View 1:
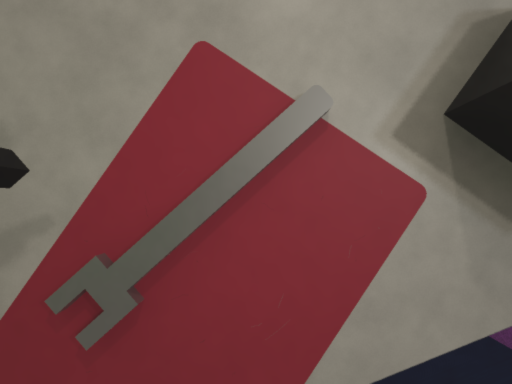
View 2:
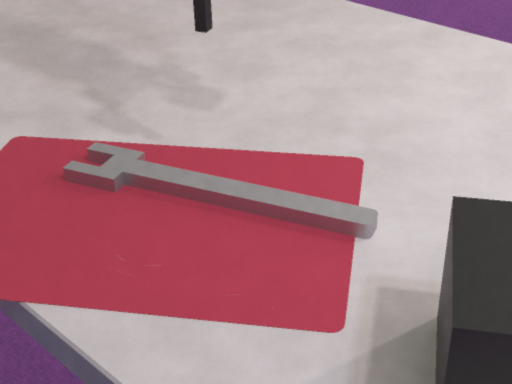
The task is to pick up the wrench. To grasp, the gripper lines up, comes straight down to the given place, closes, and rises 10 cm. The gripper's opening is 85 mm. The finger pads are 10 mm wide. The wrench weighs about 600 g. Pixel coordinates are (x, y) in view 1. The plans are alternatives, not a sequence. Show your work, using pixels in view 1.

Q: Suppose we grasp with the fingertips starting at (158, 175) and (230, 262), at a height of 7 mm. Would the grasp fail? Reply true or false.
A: Way in: clear.
The fingers overlap it by 6 mm from their tips.
Width at the pads: 21 mm
Once gripped, the pads press on it head-on.
Weight: about 600 g
Center of mass: (187, 217), 3 mm horizontally from the middle of where it's gripped
The pads can hold that.
Answer: false

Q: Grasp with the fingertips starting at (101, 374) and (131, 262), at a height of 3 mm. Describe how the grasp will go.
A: Way in: a finger hits the wrench at (120, 262).
Answer: A finger hits the wrench on the way in.

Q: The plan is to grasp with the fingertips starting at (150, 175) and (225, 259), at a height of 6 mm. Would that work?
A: Way in: clear.
The fingers overlap it by 6 mm from their tips.
Width at the pads: 20 mm
Once gripped, the pads press on it head-on.
Weight: about 600 g
Center of mass: (187, 217), 0 mm horizontally from the middle of where it's gripped
The pads can hold that.
Answer: Yes.

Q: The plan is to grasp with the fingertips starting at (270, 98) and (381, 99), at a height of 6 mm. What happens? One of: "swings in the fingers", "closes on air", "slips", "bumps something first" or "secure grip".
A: Way in: clear.
The fingers overlap it by 7 mm from their tips.
They meet a corner or a slope.
That's too steep for friction to hold.
Answer: slips

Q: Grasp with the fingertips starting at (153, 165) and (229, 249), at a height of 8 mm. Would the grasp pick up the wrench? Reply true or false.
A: Way in: clear.
The fingers overlap it by 5 mm from their tips.
Width at the pads: 21 mm
Once gripped, the pads press on it head-on.
Weight: about 600 g
Center of mass: (187, 217), 8 mm horizontally from the middle of where it's gripped
The pads can hold that.
Answer: true

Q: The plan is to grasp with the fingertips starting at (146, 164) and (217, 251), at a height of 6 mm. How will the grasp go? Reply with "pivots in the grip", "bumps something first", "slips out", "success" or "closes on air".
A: Way in: clear.
The fingers overlap it by 7 mm from their tips.
Width at the pads: 21 mm
Once gripped, the pads press on it head-on.
Weight: about 600 g
Center of mass: (187, 217), 1 mm horizontally from the middle of where it's gripped
The pads can hold that.
Answer: success
